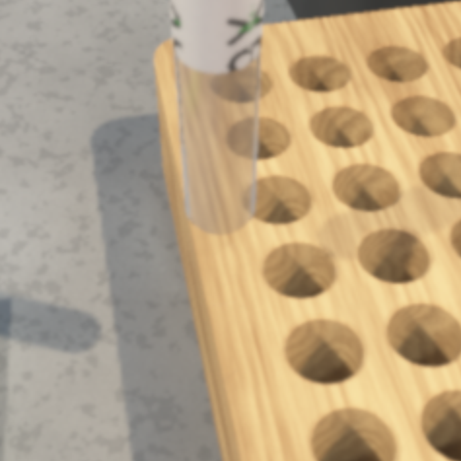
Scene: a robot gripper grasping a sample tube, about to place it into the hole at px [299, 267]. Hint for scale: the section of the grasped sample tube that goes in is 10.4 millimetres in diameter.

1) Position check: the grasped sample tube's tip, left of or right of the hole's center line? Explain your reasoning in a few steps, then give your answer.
Tip at (220, 209), hole at (299, 267)
Gap along the axis ≈ 19.7 mm
Pushed straight in, it lands at (221, 289)
Its miss has a component of 77.2 px left
Scale that way ≈ 5.92 px/mm
Offset = 77.2 / 5.92 = 13.0 mm
Answer: left
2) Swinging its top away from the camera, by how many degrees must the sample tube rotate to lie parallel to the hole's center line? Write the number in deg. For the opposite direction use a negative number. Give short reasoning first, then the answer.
If it were straight, the sample tube would be seen about 43° from end-on
It's seen about 37° from end-on
Its top leans 43 - 37 = 6° closer to the camera, so its tip points farther from the camera
Answer: 6
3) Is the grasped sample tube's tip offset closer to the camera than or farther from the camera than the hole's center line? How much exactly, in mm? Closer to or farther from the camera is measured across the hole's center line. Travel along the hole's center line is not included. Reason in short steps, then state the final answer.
Tip at (220, 209), hole at (299, 267)
Gap along the axis ≈ 19.7 mm
Pushed straight in, it lands at (221, 289)
Its miss has a component of 25.9 px closer to the camera
Scale that way ≈ 4.64 px/mm
Offset = 25.9 / 4.64 = 5.6 mm
Answer: closer, 5.6 mm
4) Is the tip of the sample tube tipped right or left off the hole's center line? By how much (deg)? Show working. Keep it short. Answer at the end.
Tip at (220, 209)
30 mm back along its center line: (217, 56)
If it were straight, that would be at (218, 40)
The difference has a component of 0.5 px right
At about 8.29 px/mm, that's 0.5 / 8.29 = 0.1 mm
Its top leans asin(0.1 / 30) = 0° that way
Answer: 0°
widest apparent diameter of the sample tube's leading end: 62 px
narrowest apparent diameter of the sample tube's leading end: 49 px
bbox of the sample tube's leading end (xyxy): [189, 184, 251, 234]
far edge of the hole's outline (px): (299, 239)
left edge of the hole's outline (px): (263, 265)
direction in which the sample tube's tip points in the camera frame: [0.02, 0.54, 0.84]
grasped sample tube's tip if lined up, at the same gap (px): (308, 186)
